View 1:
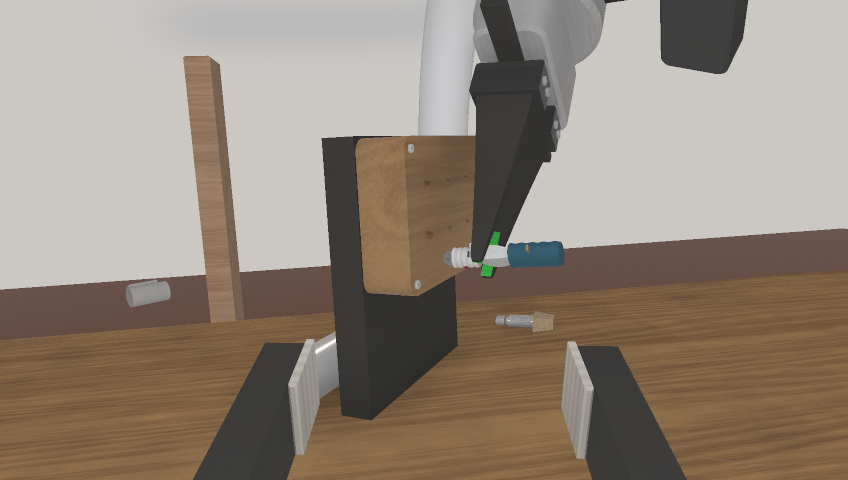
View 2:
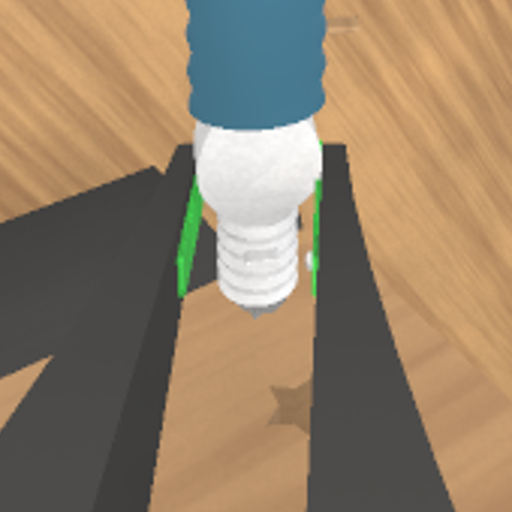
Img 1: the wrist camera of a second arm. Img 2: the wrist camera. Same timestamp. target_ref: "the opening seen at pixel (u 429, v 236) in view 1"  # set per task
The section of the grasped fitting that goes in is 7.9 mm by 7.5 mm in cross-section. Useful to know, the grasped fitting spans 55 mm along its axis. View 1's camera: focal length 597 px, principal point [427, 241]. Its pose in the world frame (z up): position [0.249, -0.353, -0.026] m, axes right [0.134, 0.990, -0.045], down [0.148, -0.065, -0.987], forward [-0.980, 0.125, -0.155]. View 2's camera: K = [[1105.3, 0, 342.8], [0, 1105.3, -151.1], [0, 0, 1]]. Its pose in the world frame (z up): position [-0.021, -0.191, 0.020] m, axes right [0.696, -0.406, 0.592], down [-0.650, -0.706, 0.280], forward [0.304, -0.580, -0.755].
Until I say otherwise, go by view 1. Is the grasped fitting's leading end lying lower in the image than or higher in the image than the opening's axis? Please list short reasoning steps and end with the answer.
Leading end at [444, 258], opening at [429, 236]
Gap along the axis ≈ 7.3 mm
Pushed straight in, it lands at [430, 257]
Its miss has a component of 21.7 px down in the image
Scale that way ≈ 2.11 px/mm
Offset = 21.7 / 2.11 = 10.3 mm
So: Lower
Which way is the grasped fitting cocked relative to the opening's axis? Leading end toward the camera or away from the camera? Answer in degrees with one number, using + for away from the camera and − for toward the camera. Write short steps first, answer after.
Leading end at [444, 258]
50 mm back along its center line: [551, 254]
If it were straight, that would be at [550, 262]
The difference has a component of 0.8 px away from the camera
At about 0.51 px/mm, that's 0.8 / 0.51 = 1.6 mm
Its back end leans asin(1.6 / 50) = 2° that way, so its leading end points toward the camera
So: -2
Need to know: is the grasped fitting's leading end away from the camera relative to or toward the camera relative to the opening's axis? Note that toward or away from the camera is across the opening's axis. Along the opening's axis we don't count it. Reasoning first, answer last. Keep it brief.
View 1: leading end at [444, 258], opening at [429, 236]
View 2: leading end at [257, 307], opening at [301, 405]
Let g be the gap along the axis, d the offset away from view 1's camera, and s the offset downward in view 1
s ≈ 10.3 mm
In view 1 it looks 7.3 mm out along the axis: 0.91 g + 0.41 d - 0.01 s = 7.3
In view 2 it looks -5.9 mm across the axis (right is positive): -0.91 d - 0.42 s = -5.9
Solving: g = 7.4 mm, d = 1.7 mm
So: Away
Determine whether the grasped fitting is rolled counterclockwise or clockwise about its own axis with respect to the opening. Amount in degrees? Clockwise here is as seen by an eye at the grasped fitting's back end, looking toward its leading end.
Clockwise, 26°
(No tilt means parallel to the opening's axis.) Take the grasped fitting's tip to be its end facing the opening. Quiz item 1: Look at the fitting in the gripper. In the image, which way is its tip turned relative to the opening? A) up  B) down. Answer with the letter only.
B
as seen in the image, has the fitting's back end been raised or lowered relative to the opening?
it's been raised.
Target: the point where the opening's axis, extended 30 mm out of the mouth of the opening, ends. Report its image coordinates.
[490, 237]
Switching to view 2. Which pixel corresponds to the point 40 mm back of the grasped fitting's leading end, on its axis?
[256, 46]
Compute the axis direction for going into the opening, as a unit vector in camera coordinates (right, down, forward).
[-0.03, 0.94, 0.33]
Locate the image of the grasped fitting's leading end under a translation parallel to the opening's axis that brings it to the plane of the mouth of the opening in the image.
[257, 352]
